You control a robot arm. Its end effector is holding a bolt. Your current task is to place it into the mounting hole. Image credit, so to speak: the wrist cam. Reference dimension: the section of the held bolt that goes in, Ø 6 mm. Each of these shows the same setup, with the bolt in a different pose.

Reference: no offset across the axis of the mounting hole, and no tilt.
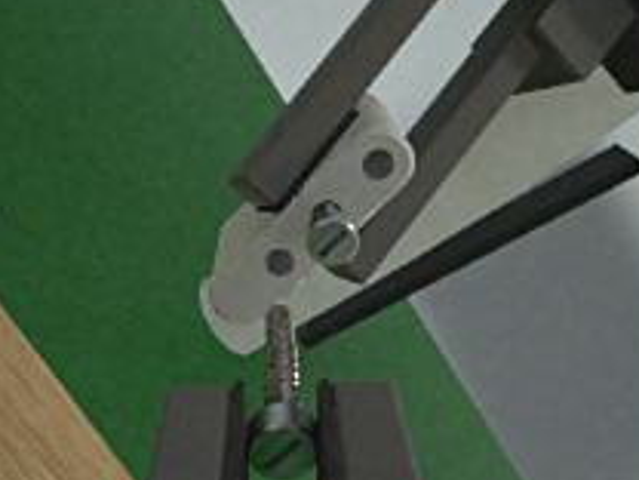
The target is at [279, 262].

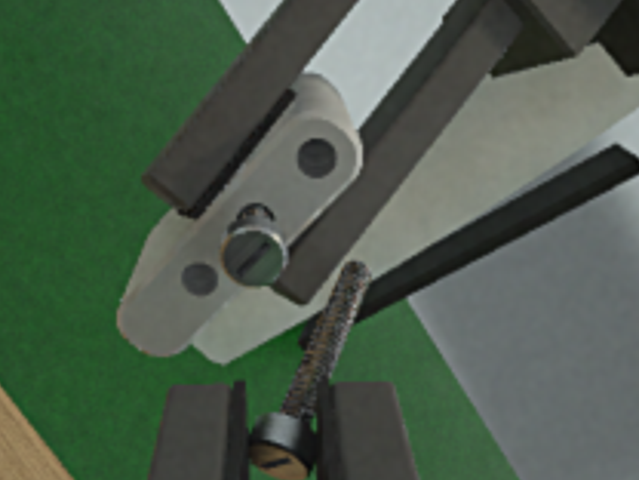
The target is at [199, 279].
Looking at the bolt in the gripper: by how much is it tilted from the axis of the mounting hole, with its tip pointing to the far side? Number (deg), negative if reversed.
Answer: -22
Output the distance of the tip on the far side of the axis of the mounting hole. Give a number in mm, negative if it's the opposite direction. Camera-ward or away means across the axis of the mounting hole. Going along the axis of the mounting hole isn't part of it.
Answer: -2.4
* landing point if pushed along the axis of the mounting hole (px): [356, 267]

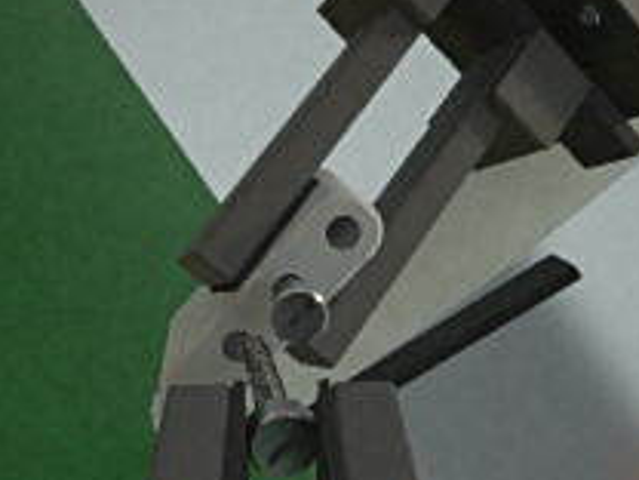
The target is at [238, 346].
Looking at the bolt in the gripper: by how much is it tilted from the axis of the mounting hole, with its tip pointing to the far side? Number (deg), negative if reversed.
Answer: 1
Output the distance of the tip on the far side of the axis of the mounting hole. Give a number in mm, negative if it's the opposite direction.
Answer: -0.2
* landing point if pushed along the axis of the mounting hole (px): [254, 344]

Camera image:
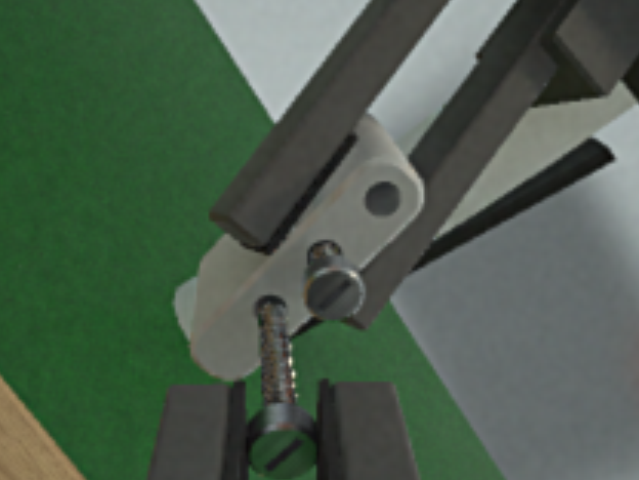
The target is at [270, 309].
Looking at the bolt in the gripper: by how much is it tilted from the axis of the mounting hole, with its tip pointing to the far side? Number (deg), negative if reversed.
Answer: 0
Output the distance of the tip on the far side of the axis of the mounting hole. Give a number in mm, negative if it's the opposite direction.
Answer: -0.5
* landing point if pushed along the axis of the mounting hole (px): [271, 307]

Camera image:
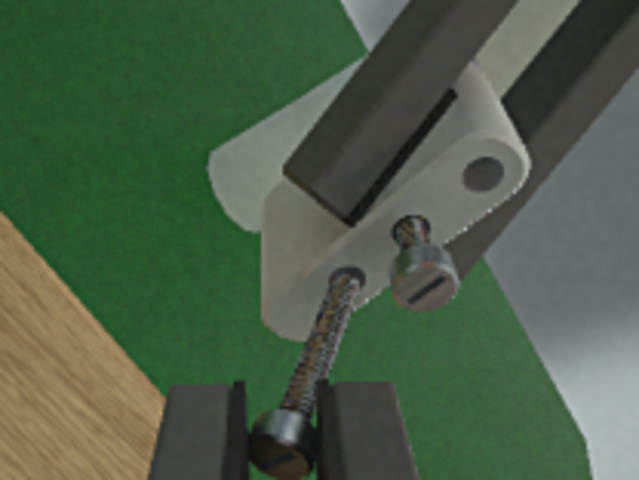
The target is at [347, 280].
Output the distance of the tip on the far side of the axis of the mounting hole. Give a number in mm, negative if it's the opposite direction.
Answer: -0.1
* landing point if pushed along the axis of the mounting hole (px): [345, 279]

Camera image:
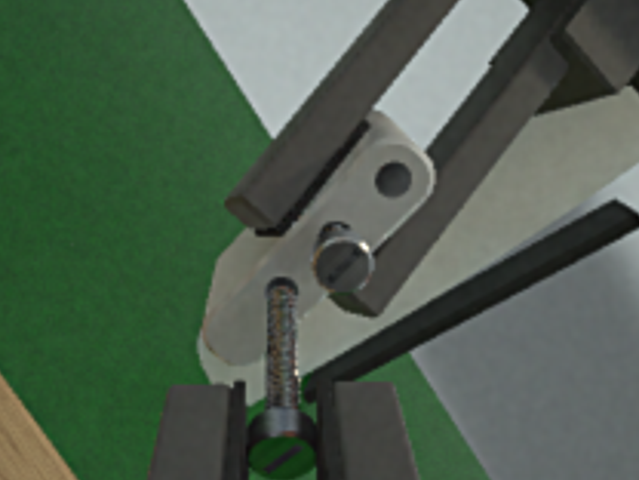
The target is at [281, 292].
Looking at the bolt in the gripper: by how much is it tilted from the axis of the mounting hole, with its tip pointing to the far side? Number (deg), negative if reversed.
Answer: -12
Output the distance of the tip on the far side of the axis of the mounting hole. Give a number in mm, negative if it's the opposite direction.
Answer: -1.4
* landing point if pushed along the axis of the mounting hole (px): [281, 286]

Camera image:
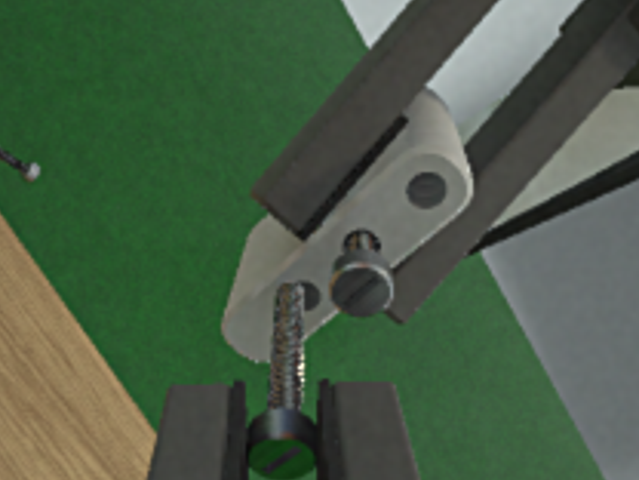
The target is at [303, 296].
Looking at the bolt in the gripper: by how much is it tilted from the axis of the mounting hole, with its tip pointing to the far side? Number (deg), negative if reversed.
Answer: -4
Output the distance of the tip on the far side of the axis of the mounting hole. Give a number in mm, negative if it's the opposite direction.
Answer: -0.9
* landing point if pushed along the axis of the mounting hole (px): [290, 291]

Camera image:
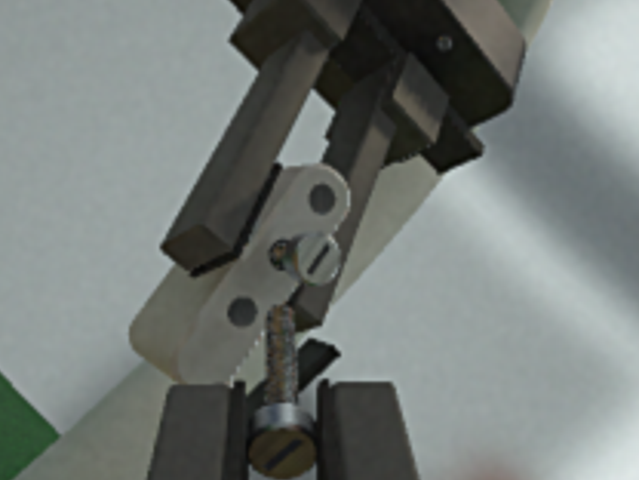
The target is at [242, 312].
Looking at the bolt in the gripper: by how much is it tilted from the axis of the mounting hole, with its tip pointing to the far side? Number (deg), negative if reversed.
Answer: 17
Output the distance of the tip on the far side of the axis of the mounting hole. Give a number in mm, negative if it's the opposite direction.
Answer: 1.0
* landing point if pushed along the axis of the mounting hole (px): [248, 305]
